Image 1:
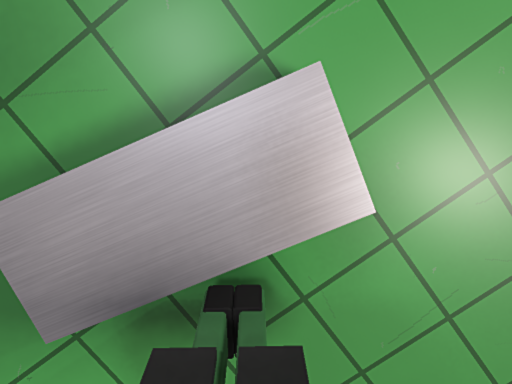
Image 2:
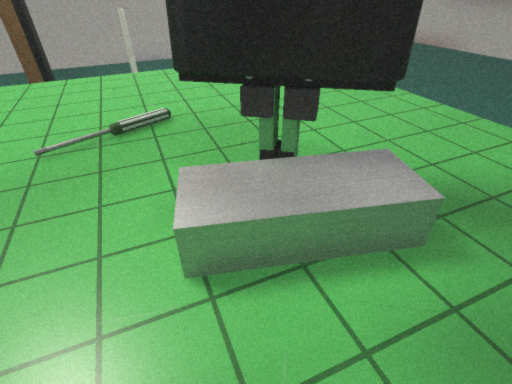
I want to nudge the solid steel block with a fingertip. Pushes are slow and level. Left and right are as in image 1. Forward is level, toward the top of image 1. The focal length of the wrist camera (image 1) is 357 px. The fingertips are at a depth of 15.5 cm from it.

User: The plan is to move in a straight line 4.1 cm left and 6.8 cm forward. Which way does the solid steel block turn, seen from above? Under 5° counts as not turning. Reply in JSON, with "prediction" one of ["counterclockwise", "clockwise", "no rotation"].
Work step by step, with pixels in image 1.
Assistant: The push goes from [235, 308] to [129, 152].
In image 1, it goes mostly up.
The center of mass is at [181, 202].
The push's line passes left of the center of mass.
Pushing up, left of the center of mass, turns it clockwise.
Answer: {"prediction": "clockwise"}
